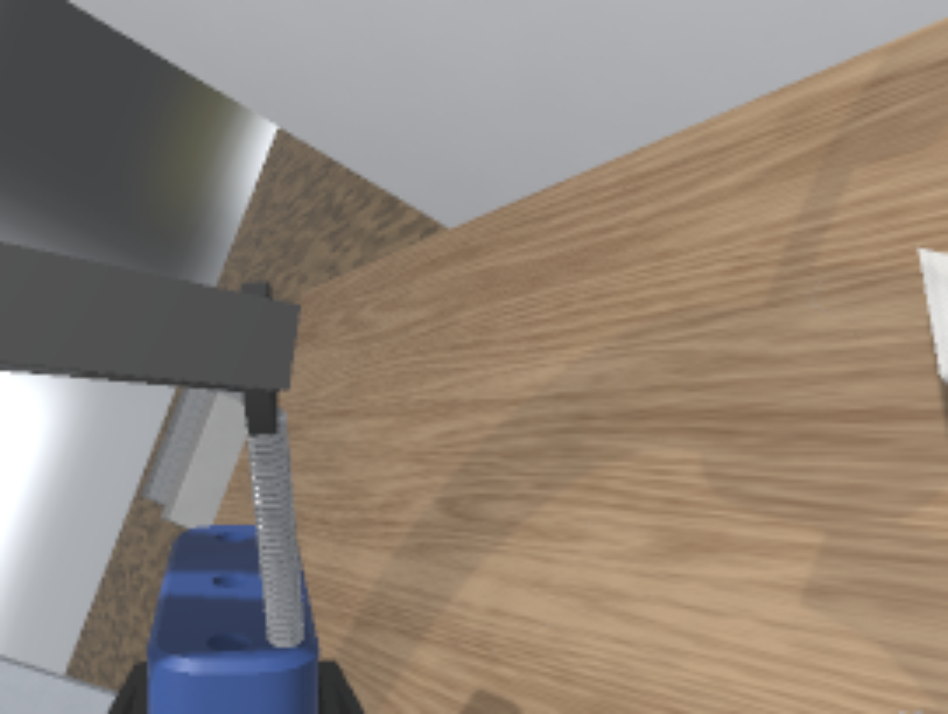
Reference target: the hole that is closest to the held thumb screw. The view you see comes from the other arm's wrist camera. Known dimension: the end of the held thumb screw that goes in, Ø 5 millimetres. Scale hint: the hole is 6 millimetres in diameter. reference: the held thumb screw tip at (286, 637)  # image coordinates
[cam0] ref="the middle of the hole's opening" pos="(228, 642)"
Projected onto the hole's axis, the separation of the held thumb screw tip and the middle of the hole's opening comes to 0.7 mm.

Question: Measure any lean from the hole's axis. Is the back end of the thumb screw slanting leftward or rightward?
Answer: It slants leftward.
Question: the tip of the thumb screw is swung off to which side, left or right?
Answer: right
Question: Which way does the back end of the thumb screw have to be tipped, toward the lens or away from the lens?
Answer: Away from the lens
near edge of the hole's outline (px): (228, 651)
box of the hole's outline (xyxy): [206, 633, 251, 651]
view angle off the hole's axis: 67°
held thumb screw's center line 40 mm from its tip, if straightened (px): (287, 322)
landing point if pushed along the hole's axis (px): (286, 642)
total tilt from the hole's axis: 15°
